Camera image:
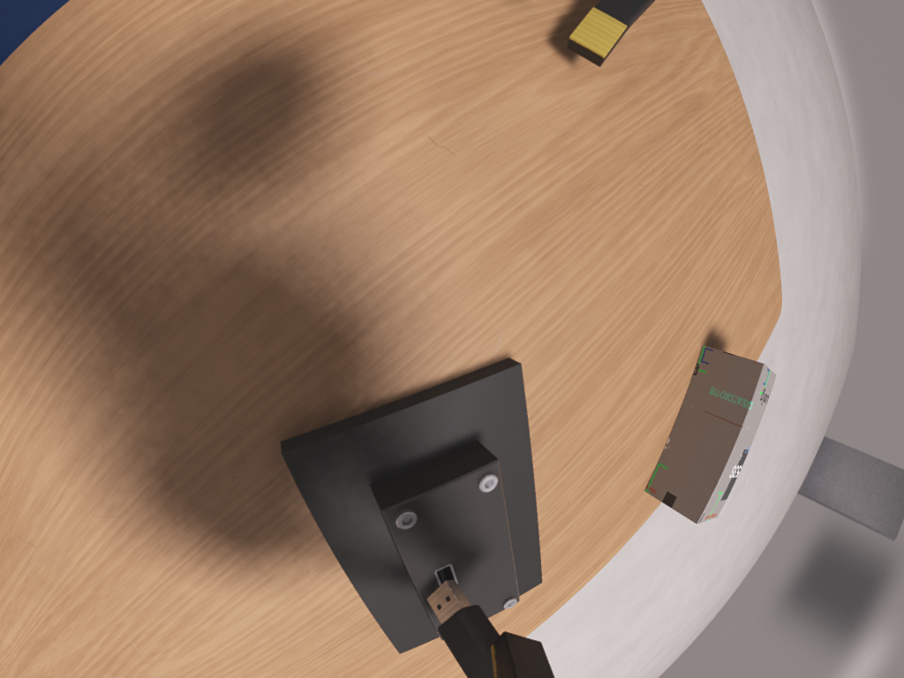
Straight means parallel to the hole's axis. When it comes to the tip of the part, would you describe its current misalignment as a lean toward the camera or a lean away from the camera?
Toward
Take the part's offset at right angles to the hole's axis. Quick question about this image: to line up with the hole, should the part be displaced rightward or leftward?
It should be displaced rightward.
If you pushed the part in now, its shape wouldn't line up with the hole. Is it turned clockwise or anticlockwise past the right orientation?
It's turned clockwise past it.
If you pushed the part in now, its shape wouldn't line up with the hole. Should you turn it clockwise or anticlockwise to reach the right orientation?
Turn it anticlockwise.
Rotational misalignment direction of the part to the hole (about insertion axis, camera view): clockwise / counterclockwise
clockwise
